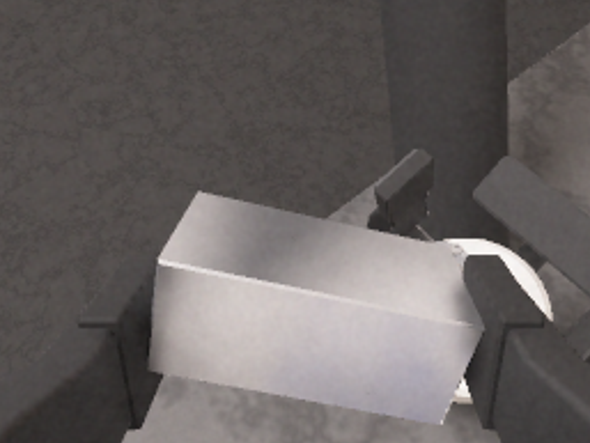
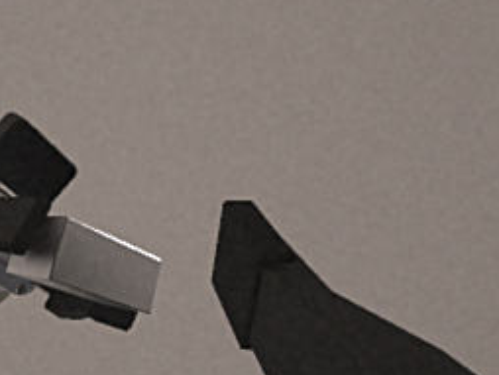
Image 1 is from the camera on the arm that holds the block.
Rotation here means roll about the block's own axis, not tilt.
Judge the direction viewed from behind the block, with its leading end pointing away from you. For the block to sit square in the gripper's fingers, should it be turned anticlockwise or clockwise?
anticlockwise
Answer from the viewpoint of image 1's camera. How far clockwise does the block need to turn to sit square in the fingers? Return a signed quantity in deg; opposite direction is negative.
-13
